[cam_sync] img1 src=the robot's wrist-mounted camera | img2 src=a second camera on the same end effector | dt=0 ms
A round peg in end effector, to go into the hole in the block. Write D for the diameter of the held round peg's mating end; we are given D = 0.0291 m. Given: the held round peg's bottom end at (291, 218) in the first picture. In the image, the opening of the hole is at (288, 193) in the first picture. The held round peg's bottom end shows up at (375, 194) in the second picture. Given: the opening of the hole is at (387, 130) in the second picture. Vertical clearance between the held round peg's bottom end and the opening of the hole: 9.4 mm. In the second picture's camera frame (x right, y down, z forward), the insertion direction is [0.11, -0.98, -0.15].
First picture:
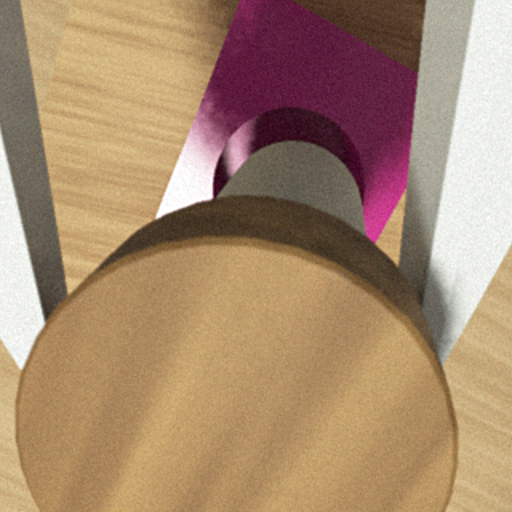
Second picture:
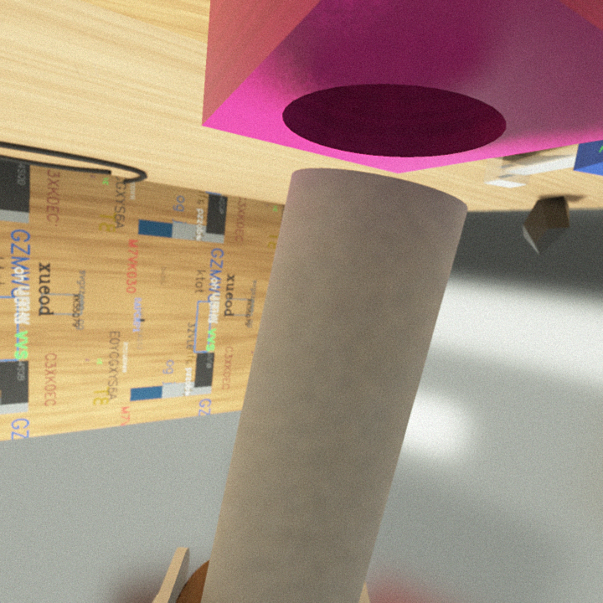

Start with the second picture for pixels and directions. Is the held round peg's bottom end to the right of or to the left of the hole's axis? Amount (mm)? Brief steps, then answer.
Tip at (375, 194), hole at (387, 130)
Gap along the axis ≈ 9.4 mm
Pushed straight in, it lands at (384, 135)
Its miss has a component of 2.1 px to the left
Scale that way ≈ 6.35 px/mm
Offset = 2.1 / 6.35 = 0.3 mm
Answer: Left, 0.3 mm

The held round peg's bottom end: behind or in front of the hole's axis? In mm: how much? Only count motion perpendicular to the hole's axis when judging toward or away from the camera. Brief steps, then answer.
Tip at (375, 194), hole at (387, 130)
Gap along the axis ≈ 9.4 mm
Pushed straight in, it lands at (384, 135)
Its miss has a component of 5.9 px away from the viewer
Scale that way ≈ 1.95 px/mm
Offset = 5.9 / 1.95 = 3.0 mm
Answer: Behind, 3.0 mm

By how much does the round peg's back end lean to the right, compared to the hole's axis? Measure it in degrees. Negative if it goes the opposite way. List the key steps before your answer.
Tip at (375, 194)
50 mm back along its center line: (310, 464)
If it were straight, that would be at (337, 466)
The difference has a component of 27.1 px to the left
At about 5.4 px/mm, that's 27.1 / 5.4 = 5.0 mm
Its back end leans asin(5.0 / 50) = 6° that way, so its tip points to the right
Answer: -6

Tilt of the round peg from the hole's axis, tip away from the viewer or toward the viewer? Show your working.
If it were straight, the round peg would be seen about 82° from end-on
It's seen about 80° from end-on
Its back end leans 82 - 80 = 2° toward the viewer, so its tip points away from the viewer
Answer: Away
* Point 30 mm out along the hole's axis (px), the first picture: (296, 227)
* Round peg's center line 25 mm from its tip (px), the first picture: (283, 248)
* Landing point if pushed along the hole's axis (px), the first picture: (289, 208)

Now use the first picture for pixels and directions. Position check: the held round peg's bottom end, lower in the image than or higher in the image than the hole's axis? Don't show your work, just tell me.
Lower

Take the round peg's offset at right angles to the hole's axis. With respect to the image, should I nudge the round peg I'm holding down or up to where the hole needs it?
up

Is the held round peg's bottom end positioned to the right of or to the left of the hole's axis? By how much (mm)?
Right, 0.3 mm
